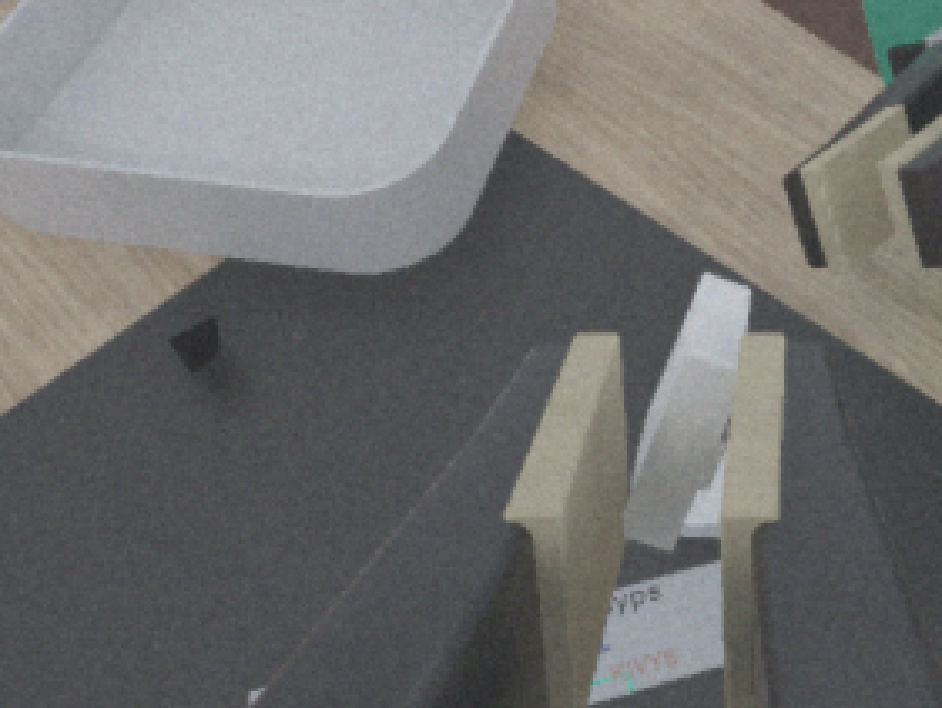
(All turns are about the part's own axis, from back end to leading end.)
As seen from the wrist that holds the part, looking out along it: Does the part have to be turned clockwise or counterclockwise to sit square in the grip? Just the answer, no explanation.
Counterclockwise

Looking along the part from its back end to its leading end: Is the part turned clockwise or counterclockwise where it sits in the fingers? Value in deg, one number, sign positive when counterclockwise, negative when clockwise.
-22
